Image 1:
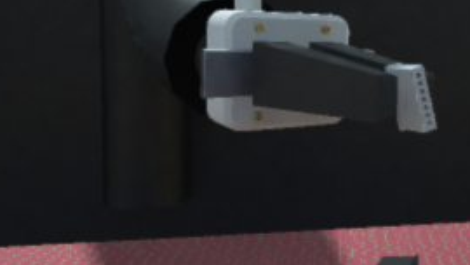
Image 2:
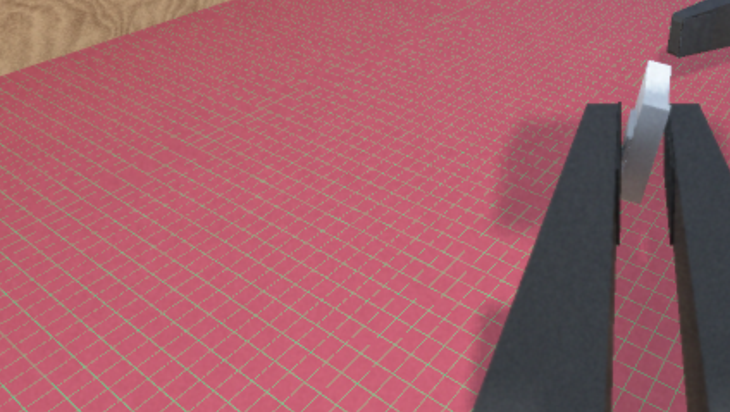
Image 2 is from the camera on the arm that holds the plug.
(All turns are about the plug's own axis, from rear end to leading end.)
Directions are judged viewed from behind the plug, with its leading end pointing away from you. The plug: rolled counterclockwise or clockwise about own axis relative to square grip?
clockwise
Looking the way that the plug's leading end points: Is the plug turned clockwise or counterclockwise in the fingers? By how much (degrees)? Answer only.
14° clockwise
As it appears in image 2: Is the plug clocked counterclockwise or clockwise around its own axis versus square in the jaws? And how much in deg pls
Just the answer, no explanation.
14° clockwise
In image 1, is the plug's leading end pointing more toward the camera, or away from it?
toward
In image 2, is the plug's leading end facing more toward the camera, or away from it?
away
